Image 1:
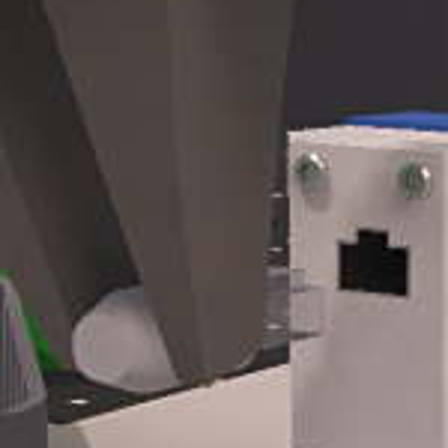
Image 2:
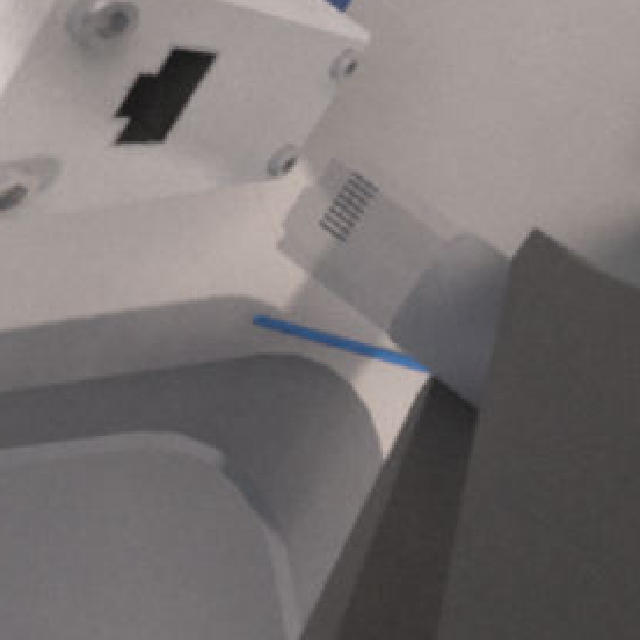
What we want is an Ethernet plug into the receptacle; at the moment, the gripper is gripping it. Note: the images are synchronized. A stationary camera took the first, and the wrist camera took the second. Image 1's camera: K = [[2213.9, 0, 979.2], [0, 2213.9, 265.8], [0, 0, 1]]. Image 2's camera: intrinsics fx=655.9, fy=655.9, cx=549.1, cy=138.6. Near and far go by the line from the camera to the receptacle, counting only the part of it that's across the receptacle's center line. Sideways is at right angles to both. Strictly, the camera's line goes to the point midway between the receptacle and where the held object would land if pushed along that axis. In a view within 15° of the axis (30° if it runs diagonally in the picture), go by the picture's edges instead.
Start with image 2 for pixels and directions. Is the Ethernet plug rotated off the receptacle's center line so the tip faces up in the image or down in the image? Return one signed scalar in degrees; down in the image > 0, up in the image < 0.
0
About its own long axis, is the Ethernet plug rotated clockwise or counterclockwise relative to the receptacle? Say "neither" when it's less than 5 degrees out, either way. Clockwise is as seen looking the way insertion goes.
neither
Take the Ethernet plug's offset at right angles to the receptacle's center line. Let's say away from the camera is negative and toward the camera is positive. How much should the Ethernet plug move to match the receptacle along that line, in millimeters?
+2.8 mm
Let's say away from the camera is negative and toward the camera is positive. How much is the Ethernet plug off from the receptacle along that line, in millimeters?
-2.8 mm
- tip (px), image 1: [291, 306]
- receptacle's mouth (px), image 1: [372, 269]
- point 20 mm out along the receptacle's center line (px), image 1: [287, 286]
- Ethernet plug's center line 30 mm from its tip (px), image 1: [143, 339]
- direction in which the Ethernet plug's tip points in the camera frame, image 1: [0.34, -0.12, 0.93]
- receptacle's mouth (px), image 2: [167, 97]
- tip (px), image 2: [318, 198]
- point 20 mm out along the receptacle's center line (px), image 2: [312, 206]
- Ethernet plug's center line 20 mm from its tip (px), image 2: [466, 309]
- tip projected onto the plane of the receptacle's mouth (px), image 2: [186, 98]
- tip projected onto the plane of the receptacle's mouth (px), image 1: [372, 289]
